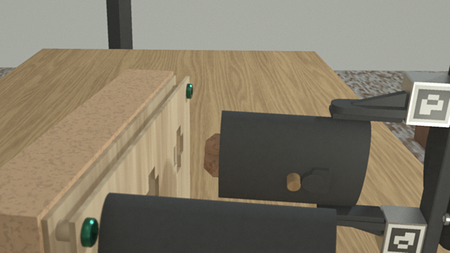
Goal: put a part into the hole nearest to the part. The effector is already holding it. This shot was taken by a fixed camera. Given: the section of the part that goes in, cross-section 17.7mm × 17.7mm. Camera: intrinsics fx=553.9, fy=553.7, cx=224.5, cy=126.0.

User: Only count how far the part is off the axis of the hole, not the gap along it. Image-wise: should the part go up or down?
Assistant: Up
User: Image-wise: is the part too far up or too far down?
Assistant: Too far down
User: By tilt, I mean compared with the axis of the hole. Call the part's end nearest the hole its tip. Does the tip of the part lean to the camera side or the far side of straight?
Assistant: It leans to the camera side, by 5°.
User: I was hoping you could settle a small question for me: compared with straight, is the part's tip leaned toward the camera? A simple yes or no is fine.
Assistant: Yes
